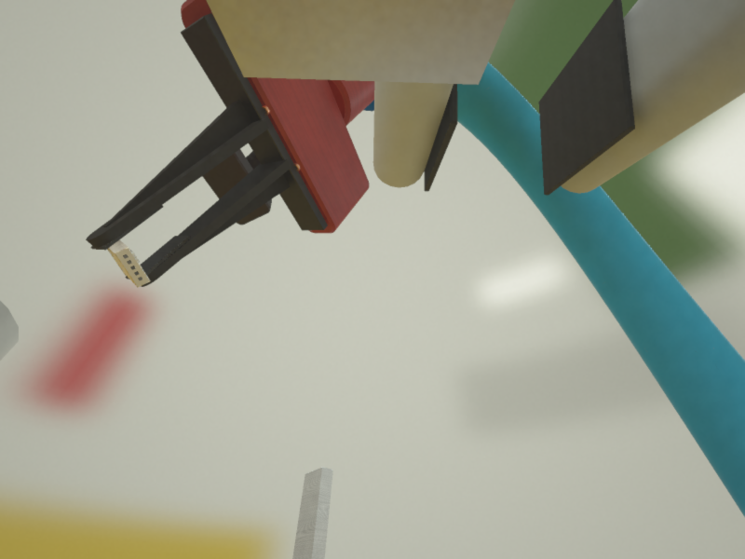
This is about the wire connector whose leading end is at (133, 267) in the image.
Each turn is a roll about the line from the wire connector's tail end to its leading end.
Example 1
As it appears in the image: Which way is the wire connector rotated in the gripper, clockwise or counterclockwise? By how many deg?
Clockwise, 13°
